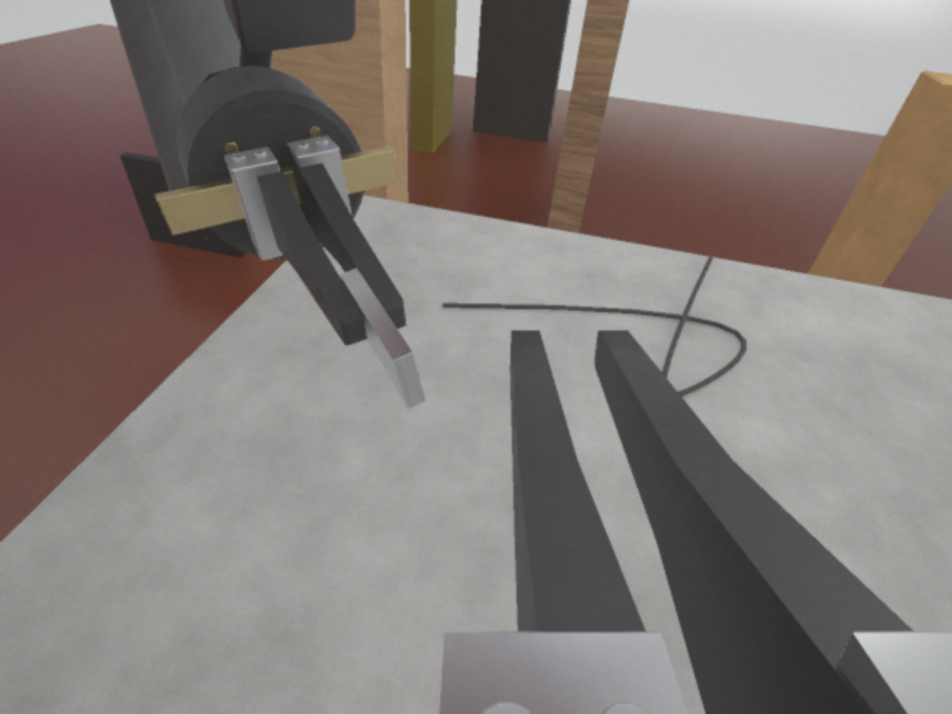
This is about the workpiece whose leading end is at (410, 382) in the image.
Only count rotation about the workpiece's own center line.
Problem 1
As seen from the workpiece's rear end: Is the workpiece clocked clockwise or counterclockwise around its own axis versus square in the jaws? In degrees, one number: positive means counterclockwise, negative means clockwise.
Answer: -6

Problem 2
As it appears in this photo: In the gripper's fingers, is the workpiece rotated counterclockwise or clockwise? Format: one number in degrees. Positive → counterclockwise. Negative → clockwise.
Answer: +6

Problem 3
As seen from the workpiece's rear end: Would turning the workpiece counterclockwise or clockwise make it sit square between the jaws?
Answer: Counterclockwise

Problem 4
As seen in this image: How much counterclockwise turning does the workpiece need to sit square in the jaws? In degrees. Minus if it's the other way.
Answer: -6
